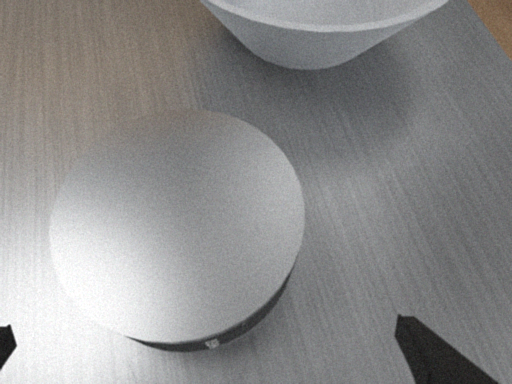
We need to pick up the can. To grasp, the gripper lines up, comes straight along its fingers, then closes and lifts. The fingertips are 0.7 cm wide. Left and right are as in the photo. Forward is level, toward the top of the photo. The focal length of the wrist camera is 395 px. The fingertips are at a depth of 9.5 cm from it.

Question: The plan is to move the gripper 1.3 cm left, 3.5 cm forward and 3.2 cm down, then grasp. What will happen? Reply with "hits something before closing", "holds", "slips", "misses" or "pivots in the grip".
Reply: holds

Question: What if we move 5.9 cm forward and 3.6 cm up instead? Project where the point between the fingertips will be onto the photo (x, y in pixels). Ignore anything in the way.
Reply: [206, 33]

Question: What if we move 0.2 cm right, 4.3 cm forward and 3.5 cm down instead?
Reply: [229, 220]

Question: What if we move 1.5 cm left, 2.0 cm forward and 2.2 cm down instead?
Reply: [170, 273]

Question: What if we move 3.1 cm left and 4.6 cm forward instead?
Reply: [108, 164]
